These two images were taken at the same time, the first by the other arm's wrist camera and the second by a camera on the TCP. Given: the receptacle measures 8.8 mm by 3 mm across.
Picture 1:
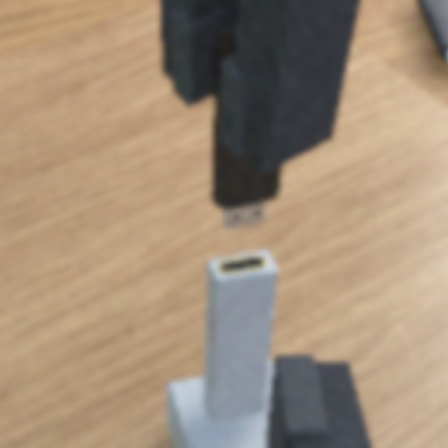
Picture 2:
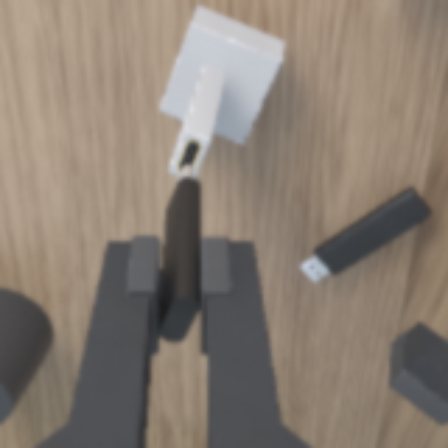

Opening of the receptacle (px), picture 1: (242, 264)
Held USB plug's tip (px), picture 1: (243, 222)
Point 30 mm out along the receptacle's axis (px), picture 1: (249, 132)
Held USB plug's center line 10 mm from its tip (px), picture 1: (246, 184)
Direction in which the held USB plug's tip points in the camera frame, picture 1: [0.02, 0.52, 0.85]
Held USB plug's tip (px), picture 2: (183, 179)
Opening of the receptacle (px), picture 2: (189, 156)
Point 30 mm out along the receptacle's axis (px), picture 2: (170, 225)
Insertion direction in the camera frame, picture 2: [0.11, -0.60, 0.79]
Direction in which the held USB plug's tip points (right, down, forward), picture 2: [0.00, -0.67, 0.74]
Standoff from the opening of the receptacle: 10.5 mm
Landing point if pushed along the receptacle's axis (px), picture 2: (189, 157)
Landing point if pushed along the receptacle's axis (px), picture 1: (241, 265)

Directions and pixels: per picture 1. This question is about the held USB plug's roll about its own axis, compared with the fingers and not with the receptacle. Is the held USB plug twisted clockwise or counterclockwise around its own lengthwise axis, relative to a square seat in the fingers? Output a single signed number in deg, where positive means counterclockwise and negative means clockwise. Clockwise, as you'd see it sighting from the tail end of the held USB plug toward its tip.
-20

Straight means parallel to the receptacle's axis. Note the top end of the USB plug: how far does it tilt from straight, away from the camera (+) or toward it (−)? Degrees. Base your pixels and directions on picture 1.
-8°

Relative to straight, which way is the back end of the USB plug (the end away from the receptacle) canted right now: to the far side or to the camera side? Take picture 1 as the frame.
Camera side

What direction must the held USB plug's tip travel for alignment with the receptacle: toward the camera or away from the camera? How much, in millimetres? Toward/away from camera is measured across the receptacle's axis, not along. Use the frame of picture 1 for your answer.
Away, 0.2 mm

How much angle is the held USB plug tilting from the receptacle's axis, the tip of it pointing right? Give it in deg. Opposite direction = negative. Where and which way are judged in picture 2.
-8

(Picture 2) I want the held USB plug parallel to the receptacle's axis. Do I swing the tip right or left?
Right
